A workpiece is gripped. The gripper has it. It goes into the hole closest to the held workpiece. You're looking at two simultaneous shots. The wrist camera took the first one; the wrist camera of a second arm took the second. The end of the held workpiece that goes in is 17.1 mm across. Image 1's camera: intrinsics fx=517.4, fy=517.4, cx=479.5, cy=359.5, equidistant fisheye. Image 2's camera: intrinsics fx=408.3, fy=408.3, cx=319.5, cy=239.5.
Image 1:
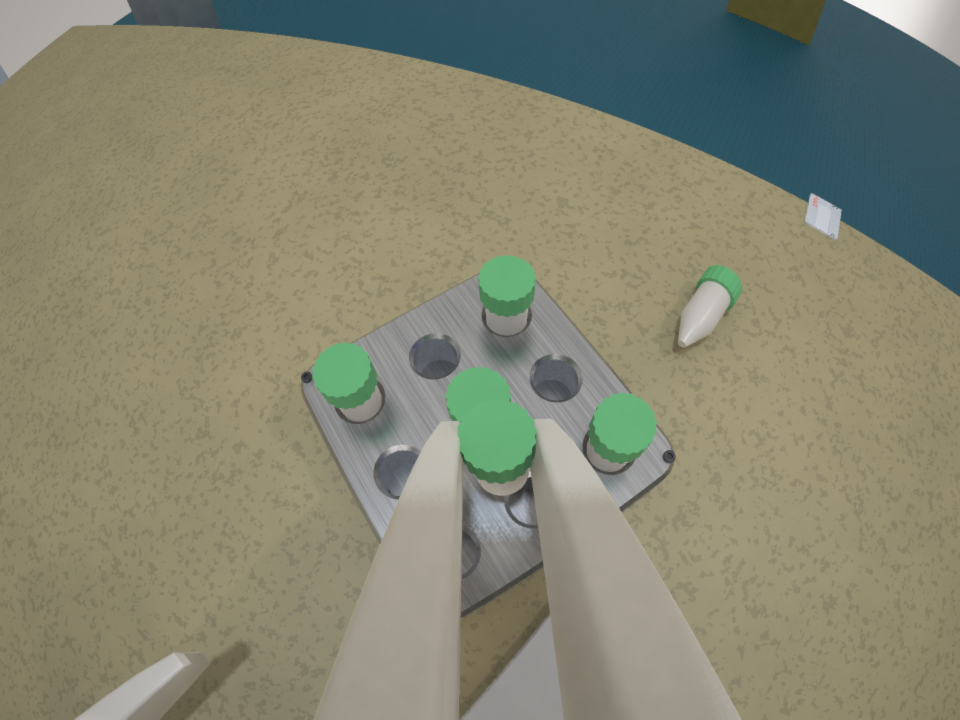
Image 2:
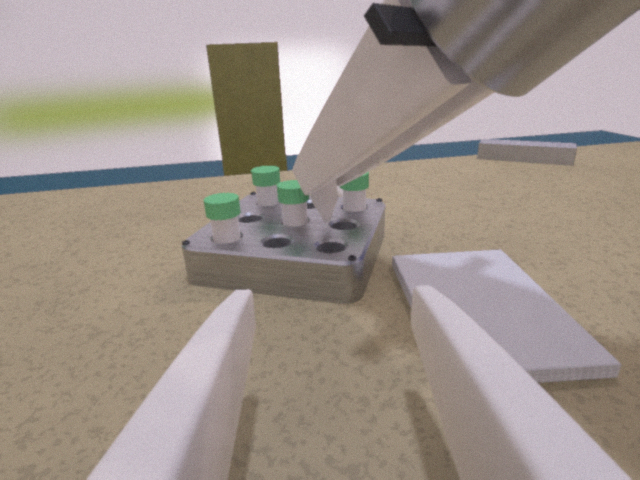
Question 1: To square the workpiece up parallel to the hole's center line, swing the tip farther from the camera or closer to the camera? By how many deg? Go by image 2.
0 degrees

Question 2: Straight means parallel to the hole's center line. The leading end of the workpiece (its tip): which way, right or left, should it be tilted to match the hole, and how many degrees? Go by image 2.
Left, 4°

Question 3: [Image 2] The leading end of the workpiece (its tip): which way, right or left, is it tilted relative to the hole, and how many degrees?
Right, 4°

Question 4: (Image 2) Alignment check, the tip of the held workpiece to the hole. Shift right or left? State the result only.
Right

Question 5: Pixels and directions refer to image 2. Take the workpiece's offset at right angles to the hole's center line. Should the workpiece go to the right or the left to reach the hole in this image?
The right

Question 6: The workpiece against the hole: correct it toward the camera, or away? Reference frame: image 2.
away

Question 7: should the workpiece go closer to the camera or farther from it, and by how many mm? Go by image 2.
farther from the camera, 3 mm
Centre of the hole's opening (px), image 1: (533, 499)
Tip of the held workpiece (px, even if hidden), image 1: (504, 483)
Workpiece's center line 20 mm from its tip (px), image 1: (501, 465)
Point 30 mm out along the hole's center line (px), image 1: (539, 478)
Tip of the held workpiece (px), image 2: (327, 221)
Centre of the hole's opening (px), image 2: (343, 224)
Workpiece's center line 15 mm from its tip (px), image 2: (324, 199)
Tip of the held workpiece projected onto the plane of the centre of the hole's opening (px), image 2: (327, 226)
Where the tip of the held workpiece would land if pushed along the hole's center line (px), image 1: (504, 485)
